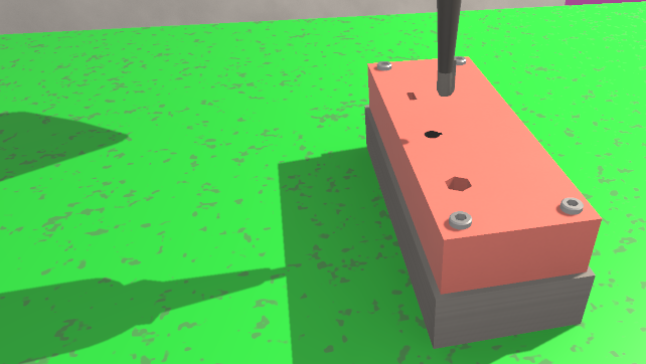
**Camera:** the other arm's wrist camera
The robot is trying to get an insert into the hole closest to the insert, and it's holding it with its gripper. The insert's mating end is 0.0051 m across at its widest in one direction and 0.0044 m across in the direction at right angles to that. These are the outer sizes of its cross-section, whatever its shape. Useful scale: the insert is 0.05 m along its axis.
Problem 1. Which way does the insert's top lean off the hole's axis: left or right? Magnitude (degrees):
0 deg
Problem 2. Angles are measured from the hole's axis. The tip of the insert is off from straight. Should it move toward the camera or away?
away
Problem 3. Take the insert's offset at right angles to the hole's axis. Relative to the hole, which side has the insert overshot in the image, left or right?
Right
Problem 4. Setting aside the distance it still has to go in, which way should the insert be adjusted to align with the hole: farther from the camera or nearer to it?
Nearer
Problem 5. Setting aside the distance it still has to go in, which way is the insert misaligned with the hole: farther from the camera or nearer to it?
Farther
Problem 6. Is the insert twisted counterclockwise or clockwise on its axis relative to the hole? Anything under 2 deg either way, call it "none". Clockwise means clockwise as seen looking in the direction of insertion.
clockwise
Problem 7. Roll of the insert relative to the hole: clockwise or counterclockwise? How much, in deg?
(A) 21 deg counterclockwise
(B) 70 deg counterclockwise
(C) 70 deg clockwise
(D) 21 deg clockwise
D
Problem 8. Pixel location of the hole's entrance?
[432, 134]
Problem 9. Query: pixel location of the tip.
[443, 95]
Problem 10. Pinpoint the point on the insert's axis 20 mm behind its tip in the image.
[448, 19]
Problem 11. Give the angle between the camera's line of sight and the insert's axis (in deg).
75 deg
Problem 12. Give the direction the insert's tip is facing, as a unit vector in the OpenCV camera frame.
[-0.03, 0.85, 0.53]
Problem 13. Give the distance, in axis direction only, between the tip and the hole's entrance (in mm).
11.7 mm
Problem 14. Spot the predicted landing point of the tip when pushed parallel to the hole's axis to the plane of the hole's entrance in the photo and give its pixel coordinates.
[442, 132]
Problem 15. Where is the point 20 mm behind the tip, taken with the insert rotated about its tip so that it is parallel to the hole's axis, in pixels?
[447, 22]
